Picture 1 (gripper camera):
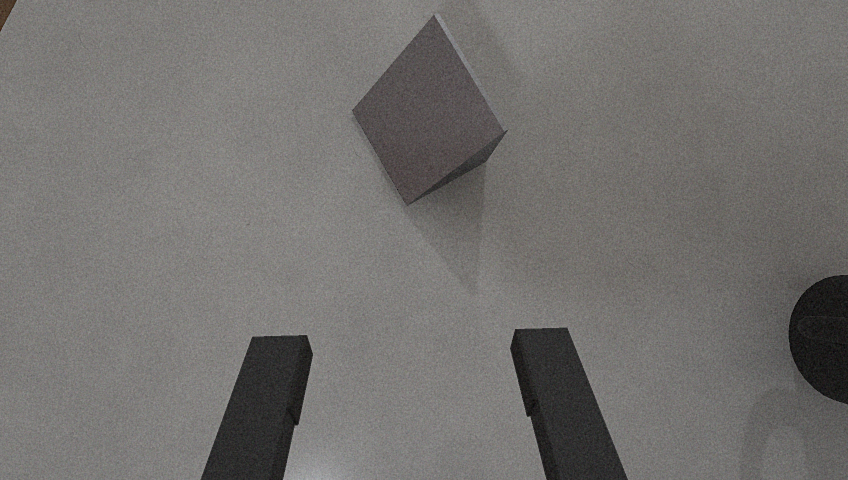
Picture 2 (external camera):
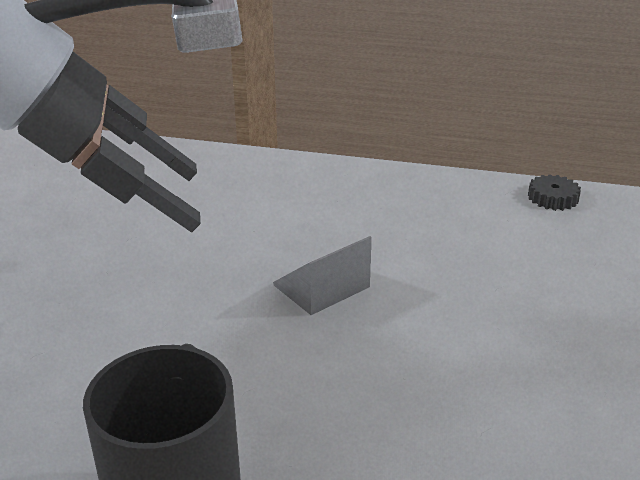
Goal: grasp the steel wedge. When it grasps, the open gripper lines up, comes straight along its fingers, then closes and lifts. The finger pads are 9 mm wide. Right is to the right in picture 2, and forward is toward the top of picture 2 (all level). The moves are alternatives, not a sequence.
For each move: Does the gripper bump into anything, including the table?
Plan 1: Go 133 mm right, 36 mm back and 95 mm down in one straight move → Yes.
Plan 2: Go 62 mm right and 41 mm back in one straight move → No.
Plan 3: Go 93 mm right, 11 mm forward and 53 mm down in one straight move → Yes.
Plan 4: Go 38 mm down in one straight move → No.
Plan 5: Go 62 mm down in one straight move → No.
